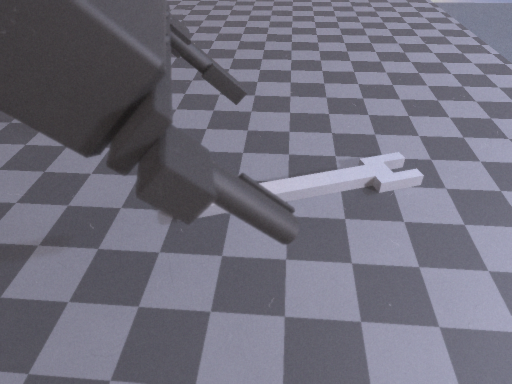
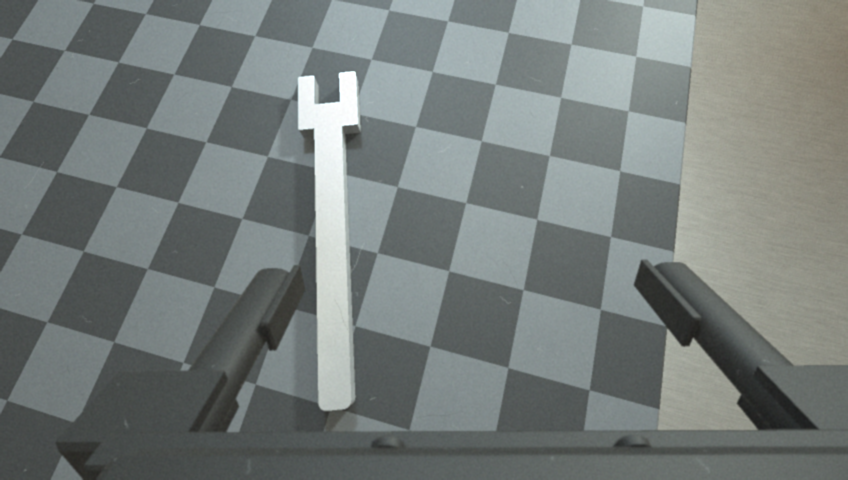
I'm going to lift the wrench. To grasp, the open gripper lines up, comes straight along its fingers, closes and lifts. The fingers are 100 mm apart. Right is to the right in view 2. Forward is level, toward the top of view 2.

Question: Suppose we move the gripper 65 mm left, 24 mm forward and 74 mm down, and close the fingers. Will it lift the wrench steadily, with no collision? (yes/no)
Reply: yes
